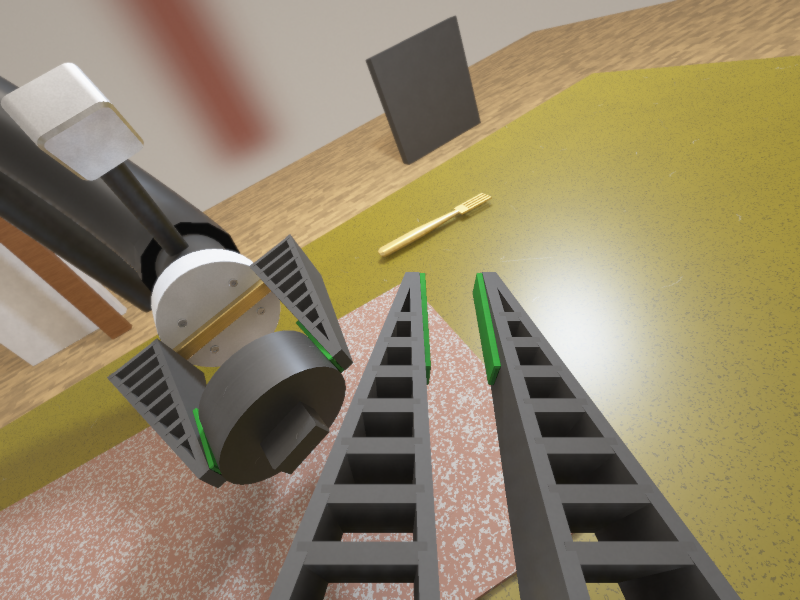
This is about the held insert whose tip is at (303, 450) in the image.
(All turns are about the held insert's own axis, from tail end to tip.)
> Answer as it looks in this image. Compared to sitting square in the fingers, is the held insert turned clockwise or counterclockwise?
Counterclockwise
